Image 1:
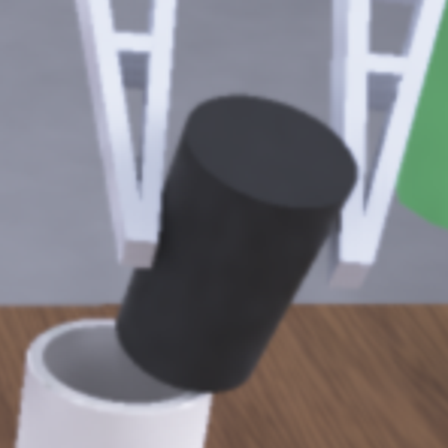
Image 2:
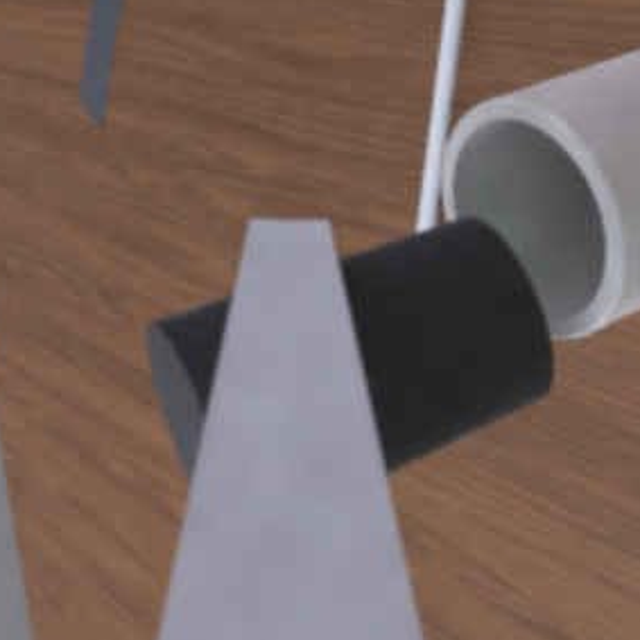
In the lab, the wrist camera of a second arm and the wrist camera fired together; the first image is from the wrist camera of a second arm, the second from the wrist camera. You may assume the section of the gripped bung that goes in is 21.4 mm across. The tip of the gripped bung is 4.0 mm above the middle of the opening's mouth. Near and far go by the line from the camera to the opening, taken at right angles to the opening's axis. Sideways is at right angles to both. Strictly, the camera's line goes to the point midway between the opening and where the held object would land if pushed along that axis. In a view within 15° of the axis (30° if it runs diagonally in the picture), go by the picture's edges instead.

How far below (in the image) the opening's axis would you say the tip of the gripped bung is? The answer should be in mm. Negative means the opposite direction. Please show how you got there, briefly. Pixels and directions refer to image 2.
Tip at (499, 307), opening at (525, 220)
Gap along the axis ≈ 4.0 mm
Pushed straight in, it lands at (526, 295)
Its miss has a component of 69.6 px down in the image
Scale that way ≈ 9.74 px/mm
Offset = 69.6 / 9.74 = 7.1 mm
Answer: 7.1

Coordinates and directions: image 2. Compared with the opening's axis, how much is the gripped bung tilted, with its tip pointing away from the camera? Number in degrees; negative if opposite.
-16

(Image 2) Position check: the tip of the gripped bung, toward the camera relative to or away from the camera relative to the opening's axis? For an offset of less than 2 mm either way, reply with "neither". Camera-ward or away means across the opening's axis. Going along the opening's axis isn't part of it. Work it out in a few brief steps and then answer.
Image 2: tip at (499, 307), opening at (525, 220)
Image 1: tip at (185, 341), opening at (120, 363)
Let g be the gap along the axis, d the offset away from image 2's camera, and s the offset downward in image 2
s ≈ 7.1 mm
In image 2 it looks 6.0 mm out along the axis: 0.75 g + 0.66 d - 0.02 s = 6.0
In image 1 it looks 4.4 mm out along the axis: 0.87 g - 0.34 d + 0.36 s = 4.4
Solving: g = 4.0 mm, d = 4.8 mm
Answer: away
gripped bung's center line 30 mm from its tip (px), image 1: (258, 178)
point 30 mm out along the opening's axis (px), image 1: (147, 170)
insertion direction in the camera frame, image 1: [-0.03, 0.88, 0.47]
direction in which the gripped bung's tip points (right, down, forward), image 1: [-0.16, 0.73, 0.67]
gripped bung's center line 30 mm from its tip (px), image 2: (236, 416)
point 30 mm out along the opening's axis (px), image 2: (296, 313)
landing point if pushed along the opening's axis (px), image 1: (181, 365)
